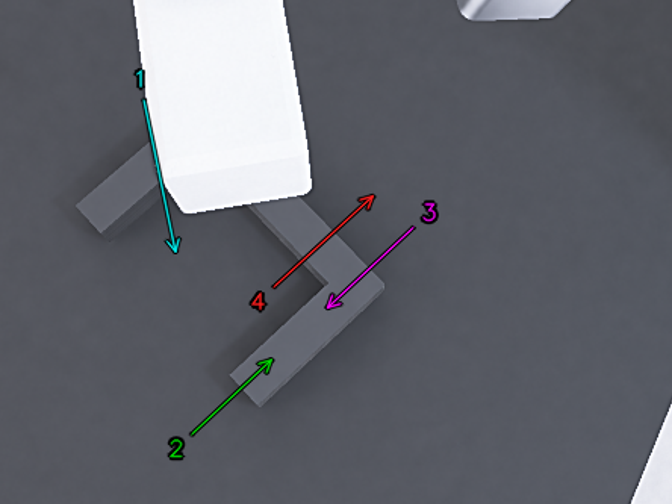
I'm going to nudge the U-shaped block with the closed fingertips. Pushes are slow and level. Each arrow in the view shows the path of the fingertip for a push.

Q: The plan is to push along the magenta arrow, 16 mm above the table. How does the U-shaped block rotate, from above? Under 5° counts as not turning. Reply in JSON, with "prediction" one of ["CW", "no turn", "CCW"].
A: {"prediction": "CW"}
